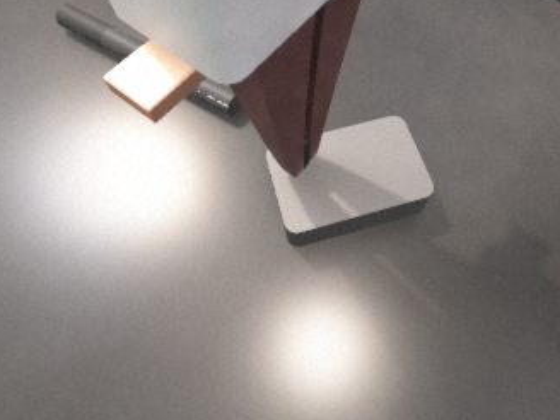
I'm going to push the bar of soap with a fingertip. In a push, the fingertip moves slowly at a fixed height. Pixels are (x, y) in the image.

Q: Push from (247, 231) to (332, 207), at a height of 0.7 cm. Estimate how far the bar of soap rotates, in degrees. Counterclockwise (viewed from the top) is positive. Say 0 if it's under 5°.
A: 13
